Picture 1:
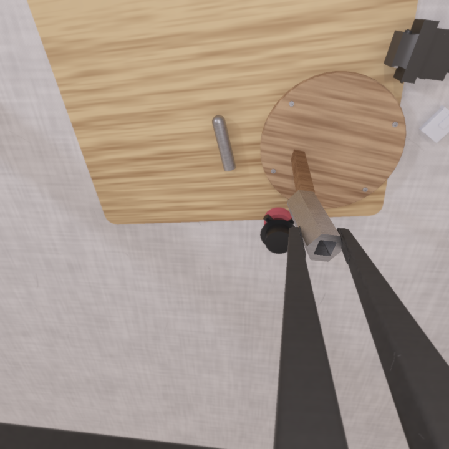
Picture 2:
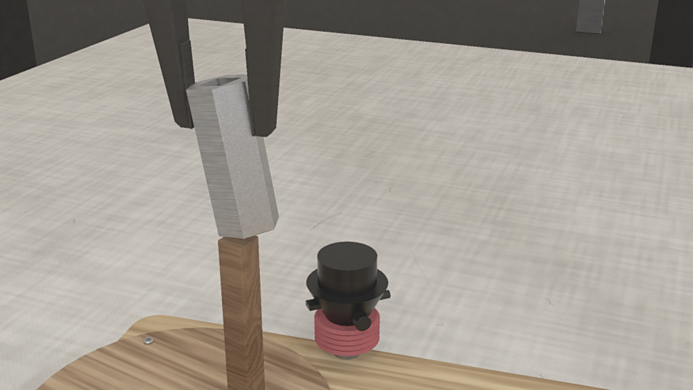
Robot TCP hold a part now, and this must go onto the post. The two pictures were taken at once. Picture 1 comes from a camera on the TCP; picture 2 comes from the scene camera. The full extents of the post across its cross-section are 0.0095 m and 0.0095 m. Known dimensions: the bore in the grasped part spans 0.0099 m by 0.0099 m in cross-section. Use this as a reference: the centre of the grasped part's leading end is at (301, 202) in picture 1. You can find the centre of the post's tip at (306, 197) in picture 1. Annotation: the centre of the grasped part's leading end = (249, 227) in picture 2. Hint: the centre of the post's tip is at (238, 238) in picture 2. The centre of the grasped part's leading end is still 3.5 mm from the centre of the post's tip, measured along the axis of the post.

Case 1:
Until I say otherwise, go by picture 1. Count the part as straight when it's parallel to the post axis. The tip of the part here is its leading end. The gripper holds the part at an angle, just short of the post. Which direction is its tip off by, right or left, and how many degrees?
Left, 10 degrees

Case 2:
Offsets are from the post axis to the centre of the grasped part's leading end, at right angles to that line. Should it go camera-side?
Yes.

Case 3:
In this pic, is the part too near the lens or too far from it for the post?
Too far

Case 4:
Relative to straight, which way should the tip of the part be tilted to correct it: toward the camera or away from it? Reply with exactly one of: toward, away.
away

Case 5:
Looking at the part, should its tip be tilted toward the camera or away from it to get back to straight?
away
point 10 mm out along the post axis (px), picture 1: (307, 204)
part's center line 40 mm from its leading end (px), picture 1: (320, 240)
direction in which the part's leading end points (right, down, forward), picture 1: [-0.07, -0.57, 0.82]
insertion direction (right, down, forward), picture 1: [0.11, -0.55, 0.83]
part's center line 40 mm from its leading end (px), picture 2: (223, 104)
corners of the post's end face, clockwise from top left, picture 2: (216, 240), (235, 229), (259, 236), (240, 248)
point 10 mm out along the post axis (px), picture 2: (236, 210)
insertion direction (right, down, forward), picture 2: [0.00, 0.91, 0.41]
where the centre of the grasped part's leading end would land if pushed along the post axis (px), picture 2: (249, 237)
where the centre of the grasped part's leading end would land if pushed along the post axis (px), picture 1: (301, 200)

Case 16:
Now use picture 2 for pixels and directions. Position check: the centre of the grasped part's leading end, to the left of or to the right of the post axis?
right

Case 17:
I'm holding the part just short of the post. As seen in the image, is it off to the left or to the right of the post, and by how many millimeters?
To the right, 4 mm
